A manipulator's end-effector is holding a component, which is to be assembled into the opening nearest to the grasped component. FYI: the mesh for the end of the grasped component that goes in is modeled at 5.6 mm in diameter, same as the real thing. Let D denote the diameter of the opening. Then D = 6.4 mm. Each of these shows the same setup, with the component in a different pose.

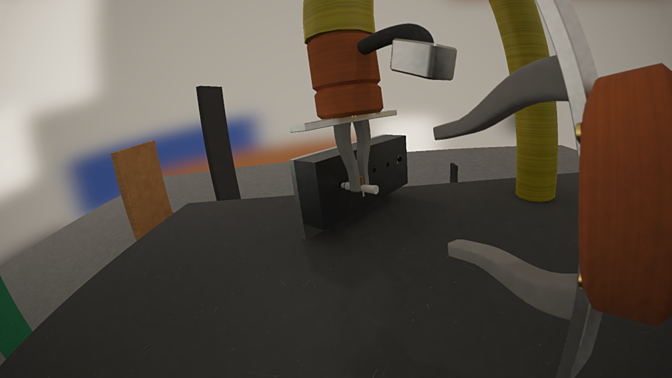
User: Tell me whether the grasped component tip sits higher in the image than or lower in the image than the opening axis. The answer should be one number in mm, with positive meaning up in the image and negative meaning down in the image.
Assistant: 0
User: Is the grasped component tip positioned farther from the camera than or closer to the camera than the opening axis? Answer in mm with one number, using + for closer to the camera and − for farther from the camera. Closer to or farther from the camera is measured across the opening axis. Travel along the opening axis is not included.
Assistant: 0
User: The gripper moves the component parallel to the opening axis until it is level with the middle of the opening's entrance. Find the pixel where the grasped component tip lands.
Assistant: [340, 184]
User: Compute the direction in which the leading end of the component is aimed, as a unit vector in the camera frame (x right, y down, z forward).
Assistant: [-0.70, -0.11, 0.71]
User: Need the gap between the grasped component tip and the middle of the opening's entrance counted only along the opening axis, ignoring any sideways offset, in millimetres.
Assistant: 3 mm

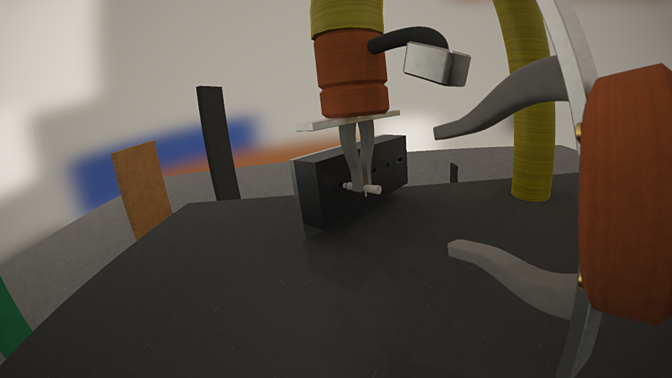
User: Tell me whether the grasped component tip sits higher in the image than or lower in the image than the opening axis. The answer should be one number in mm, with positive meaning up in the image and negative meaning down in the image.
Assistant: 0
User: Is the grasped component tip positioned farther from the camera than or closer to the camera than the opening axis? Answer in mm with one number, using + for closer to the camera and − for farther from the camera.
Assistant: 0
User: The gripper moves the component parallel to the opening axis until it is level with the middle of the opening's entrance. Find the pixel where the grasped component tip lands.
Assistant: [340, 184]
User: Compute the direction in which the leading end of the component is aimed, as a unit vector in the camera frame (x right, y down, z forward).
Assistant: [-0.71, -0.10, 0.69]
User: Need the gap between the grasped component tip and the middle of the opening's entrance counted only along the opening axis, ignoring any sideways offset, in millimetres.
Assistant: 5 mm

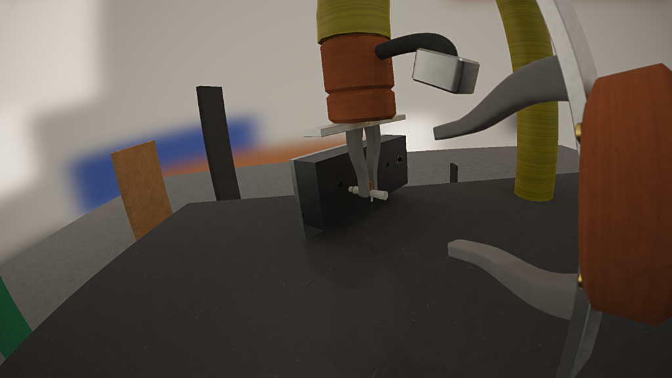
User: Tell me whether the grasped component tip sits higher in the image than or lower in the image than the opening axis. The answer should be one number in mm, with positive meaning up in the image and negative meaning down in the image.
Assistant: -3
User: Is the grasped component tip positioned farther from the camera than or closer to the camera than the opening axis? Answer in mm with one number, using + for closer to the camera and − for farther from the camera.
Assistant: -4
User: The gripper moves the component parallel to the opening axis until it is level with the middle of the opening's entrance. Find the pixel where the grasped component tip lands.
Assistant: [342, 187]
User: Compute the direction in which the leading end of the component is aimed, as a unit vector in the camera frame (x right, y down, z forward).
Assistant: [-0.73, -0.14, 0.67]
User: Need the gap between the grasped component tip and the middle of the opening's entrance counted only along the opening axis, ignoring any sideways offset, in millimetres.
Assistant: 10 mm

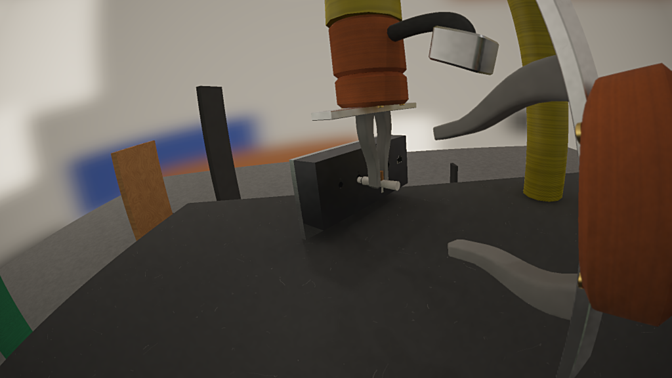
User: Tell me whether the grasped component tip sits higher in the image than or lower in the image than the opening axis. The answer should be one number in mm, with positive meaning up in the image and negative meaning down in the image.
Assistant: 8
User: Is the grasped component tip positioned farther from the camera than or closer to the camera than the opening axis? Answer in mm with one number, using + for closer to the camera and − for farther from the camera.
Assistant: 4
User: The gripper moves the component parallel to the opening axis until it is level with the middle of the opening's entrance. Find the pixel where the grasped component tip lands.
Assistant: [339, 176]
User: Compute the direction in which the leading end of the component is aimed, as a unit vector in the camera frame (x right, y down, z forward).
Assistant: [-0.73, -0.14, 0.67]
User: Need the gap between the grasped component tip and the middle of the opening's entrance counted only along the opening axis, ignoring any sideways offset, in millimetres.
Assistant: 26 mm

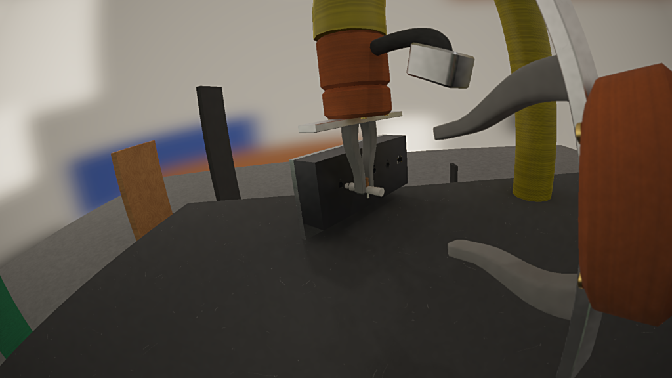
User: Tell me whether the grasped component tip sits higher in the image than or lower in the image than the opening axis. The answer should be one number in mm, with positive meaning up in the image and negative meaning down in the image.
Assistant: 0
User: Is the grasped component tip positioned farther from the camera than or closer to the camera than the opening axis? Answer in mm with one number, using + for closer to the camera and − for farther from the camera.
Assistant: 0
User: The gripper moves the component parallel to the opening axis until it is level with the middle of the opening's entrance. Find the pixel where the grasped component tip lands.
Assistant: [340, 184]
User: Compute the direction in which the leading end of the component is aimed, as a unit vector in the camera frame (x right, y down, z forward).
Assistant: [-0.73, -0.14, 0.67]
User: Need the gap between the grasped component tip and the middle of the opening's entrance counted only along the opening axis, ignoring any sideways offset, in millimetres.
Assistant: 8 mm

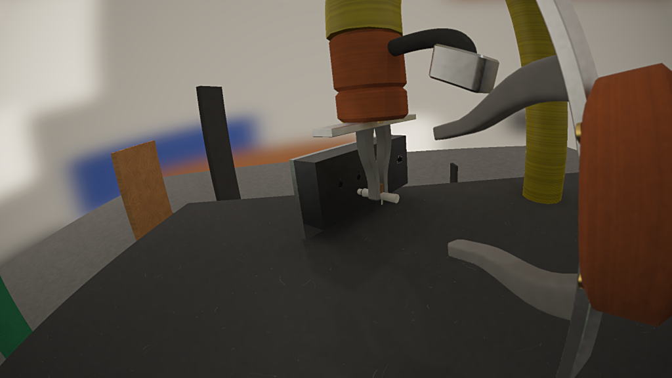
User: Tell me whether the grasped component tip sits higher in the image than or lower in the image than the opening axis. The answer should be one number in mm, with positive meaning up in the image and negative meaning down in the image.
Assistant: -3
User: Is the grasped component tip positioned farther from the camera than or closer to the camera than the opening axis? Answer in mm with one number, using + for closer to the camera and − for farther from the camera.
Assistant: 0
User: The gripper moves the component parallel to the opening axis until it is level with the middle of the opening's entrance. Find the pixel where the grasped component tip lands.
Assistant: [340, 188]
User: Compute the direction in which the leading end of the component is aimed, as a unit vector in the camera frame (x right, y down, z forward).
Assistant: [-0.73, -0.14, 0.67]
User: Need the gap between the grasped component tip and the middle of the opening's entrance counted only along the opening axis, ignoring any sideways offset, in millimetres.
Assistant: 25 mm

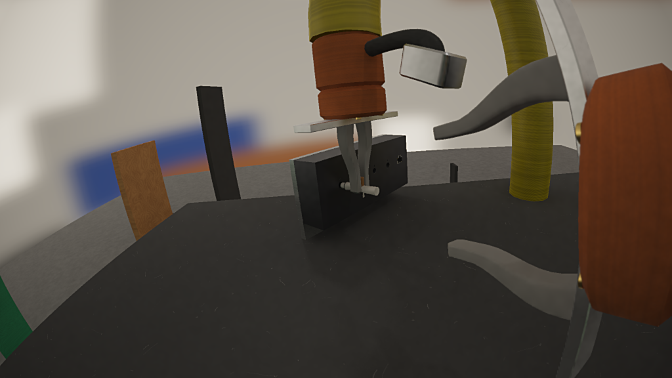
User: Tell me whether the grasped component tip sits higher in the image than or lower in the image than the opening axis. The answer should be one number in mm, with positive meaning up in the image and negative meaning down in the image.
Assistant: 0
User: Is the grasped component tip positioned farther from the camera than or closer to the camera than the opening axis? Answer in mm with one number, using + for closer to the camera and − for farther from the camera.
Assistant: 0
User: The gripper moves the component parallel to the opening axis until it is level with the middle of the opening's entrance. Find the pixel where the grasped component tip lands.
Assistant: [340, 184]
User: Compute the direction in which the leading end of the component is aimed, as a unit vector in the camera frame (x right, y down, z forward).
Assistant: [-0.73, -0.14, 0.67]
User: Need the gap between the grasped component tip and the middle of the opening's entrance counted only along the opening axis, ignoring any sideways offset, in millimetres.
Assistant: 2 mm

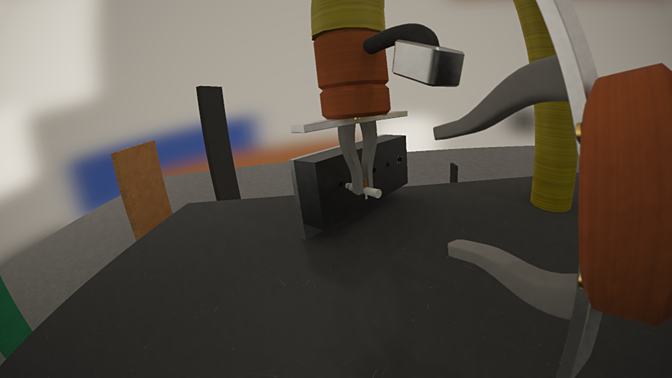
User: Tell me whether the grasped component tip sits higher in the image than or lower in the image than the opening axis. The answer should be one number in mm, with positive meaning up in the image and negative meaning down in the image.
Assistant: 0
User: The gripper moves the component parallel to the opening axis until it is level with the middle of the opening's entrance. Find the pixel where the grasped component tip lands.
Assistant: [340, 184]
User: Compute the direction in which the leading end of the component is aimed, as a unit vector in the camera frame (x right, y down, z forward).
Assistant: [-0.62, -0.18, 0.76]
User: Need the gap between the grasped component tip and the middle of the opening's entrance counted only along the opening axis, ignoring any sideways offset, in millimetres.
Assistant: 9 mm
